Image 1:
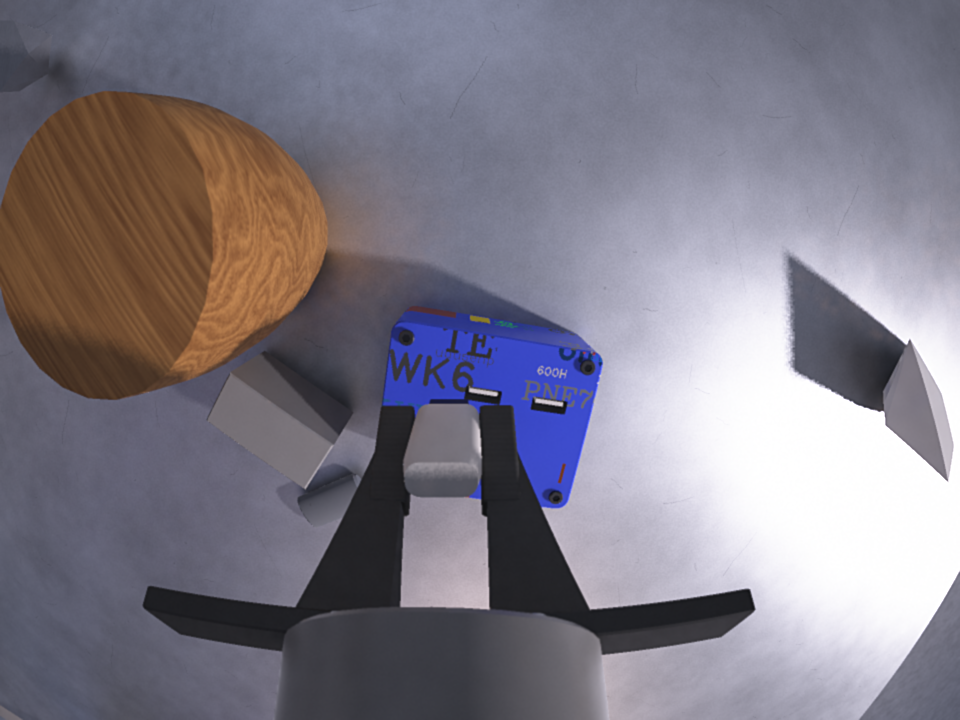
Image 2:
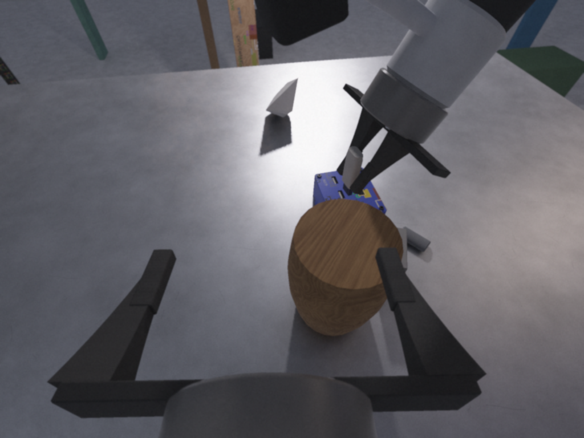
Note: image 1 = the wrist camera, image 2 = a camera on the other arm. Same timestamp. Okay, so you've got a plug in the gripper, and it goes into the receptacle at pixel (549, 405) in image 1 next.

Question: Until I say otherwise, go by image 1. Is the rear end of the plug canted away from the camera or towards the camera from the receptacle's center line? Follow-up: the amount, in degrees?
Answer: 0.3 degrees towards
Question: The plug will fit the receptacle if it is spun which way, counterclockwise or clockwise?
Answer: clockwise
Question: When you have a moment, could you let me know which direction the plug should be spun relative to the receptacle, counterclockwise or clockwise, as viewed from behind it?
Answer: Clockwise
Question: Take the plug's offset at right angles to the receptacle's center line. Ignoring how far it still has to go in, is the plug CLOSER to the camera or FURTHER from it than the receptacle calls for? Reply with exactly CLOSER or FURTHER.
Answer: CLOSER
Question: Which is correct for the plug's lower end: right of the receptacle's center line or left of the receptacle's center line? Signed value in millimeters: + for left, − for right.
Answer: 31.9
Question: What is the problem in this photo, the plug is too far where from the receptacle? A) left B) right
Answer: A
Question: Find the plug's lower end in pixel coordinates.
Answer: (449, 405)
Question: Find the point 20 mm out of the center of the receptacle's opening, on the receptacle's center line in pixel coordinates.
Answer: (558, 426)
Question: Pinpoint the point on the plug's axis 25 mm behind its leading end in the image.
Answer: (445, 436)
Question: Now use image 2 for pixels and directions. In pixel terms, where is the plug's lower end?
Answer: (347, 191)
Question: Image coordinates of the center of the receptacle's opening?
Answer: (334, 180)
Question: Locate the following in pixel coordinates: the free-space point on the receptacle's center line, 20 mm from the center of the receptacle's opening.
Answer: (337, 166)
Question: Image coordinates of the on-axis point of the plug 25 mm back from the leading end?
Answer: (351, 173)
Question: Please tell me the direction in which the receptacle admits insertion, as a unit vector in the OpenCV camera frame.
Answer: [-0.01, 0.62, 0.79]
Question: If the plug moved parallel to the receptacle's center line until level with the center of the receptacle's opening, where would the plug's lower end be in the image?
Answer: (345, 201)
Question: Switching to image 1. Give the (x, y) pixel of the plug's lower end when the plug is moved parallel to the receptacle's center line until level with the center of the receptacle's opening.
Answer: (450, 391)
